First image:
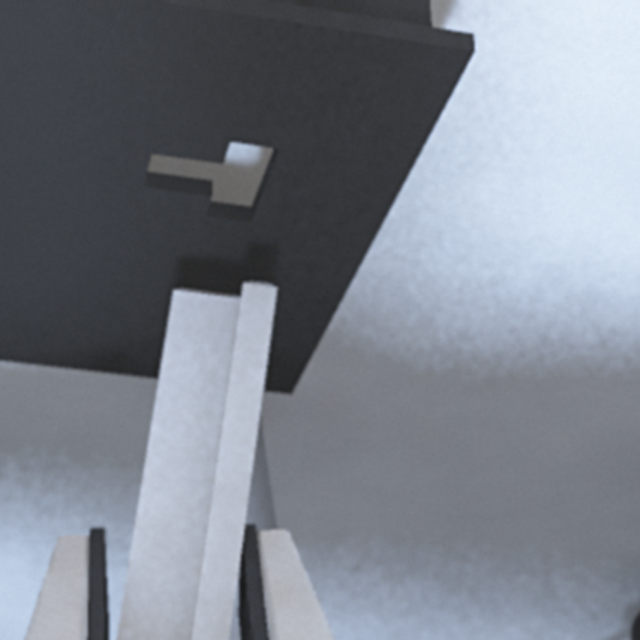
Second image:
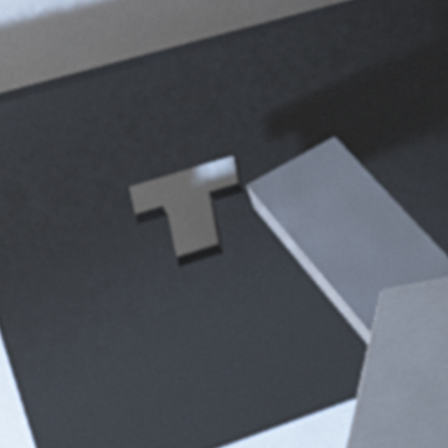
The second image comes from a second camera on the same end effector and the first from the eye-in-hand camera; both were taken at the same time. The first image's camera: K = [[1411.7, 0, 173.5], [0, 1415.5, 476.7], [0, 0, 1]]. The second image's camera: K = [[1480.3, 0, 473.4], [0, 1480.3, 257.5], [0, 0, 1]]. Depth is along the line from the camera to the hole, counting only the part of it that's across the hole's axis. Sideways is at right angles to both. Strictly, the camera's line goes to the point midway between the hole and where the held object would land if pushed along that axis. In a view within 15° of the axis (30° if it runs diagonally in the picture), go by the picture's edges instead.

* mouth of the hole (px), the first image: [206, 179]
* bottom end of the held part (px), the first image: [224, 299]
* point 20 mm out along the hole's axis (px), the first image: [203, 332]
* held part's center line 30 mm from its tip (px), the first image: [188, 542]
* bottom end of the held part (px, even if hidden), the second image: [299, 192]
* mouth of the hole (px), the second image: [193, 216]
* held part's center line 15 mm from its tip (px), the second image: [363, 265]
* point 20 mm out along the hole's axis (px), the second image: [249, 308]
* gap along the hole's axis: 8.1 mm
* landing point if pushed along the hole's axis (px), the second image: [274, 159]
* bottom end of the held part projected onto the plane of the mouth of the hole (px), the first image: [225, 241]
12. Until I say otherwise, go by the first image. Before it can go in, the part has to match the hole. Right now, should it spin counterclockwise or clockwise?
clockwise
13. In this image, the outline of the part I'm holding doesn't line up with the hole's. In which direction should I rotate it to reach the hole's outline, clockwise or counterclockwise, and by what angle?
Clockwise, 10°.
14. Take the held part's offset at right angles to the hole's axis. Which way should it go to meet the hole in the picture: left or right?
Left
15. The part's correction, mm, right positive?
-2.2 mm
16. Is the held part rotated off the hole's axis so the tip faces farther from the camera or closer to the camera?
closer
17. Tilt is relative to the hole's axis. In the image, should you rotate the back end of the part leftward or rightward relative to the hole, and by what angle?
Rightward, 7°
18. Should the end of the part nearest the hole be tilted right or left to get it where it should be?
left
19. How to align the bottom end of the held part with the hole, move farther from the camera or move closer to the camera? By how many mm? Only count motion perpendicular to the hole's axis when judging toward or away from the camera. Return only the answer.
closer, 11.8 mm
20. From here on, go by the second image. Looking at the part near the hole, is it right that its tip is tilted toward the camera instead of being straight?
Yes
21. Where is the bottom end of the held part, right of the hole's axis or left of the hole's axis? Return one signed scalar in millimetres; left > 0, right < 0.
-12.0
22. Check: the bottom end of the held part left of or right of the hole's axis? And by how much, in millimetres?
right, 12.0 mm
